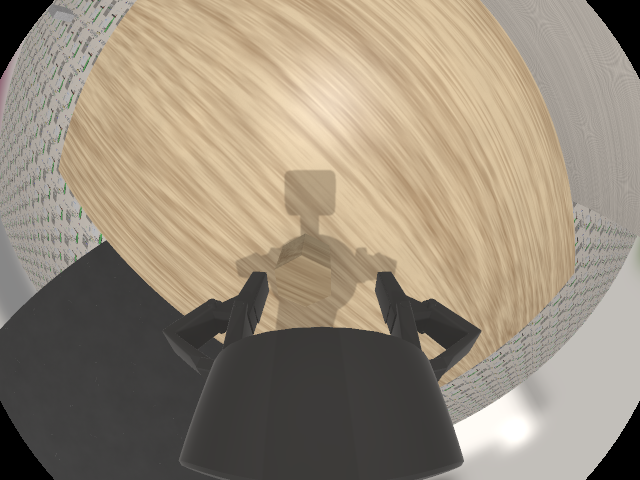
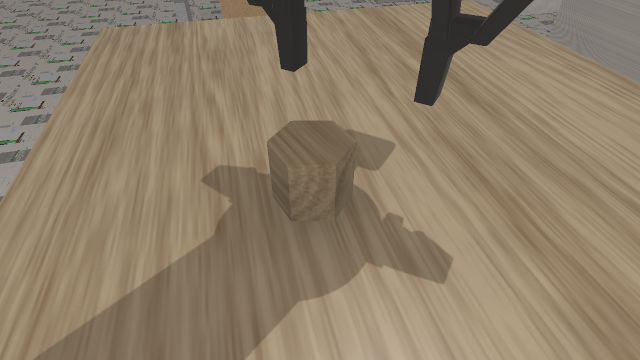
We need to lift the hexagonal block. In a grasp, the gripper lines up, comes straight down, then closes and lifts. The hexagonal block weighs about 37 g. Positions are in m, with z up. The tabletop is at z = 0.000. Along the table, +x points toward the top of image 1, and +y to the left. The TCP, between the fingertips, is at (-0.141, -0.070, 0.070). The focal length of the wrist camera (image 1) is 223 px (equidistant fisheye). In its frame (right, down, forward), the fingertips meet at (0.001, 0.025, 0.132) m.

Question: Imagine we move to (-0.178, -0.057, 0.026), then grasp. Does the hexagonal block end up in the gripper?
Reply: Yes

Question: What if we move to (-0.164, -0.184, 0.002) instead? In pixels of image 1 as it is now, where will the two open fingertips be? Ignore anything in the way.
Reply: (406, 259) and (461, 257)

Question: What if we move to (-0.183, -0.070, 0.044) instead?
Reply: (280, 305) and (362, 305)
